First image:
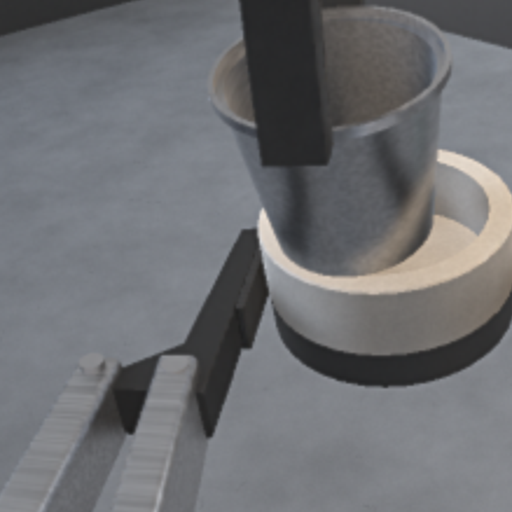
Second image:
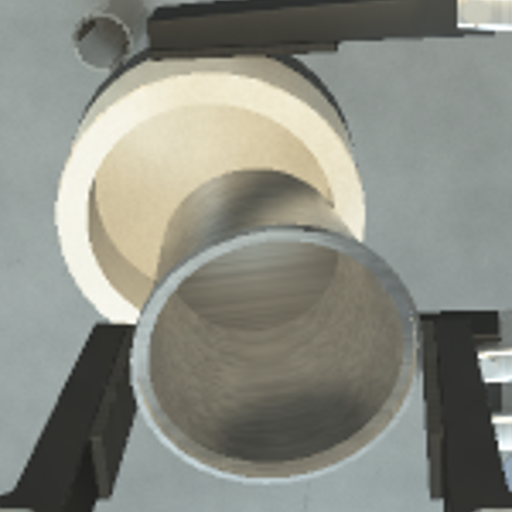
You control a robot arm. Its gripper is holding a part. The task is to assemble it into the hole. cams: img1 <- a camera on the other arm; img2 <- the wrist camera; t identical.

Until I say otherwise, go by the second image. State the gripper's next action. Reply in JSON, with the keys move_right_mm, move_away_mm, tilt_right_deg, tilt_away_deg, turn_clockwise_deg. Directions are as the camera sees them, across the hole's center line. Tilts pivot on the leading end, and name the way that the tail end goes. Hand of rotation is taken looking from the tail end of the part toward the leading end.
{"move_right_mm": -7.1, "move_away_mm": -4.7, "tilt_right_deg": -5, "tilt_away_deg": -1, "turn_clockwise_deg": 0}
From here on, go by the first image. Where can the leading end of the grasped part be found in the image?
(354, 222)
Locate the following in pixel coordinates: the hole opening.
(385, 210)
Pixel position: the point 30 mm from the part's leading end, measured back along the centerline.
(332, 90)
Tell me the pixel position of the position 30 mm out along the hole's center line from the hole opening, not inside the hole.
(372, 74)
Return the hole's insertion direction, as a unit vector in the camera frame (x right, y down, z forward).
[0.06, 0.89, 0.45]
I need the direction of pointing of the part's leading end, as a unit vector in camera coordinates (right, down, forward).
[0.08, 0.84, 0.53]
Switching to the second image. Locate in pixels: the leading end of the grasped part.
(252, 253)
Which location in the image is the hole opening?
(210, 222)
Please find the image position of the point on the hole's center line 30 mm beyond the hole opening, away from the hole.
(206, 305)
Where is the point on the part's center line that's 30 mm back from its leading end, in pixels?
(274, 344)
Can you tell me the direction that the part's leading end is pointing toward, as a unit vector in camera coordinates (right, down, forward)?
[-0.16, -0.37, 0.91]
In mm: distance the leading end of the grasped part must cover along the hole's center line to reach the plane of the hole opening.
1.8 mm
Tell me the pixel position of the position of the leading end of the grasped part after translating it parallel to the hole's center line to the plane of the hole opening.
(252, 248)
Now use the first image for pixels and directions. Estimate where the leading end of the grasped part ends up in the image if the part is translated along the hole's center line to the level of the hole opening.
(355, 230)
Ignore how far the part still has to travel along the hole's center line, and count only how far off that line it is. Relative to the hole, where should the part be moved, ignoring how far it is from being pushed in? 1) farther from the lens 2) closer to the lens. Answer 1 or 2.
1
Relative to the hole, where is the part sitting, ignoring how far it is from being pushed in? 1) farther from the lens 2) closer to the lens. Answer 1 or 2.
2
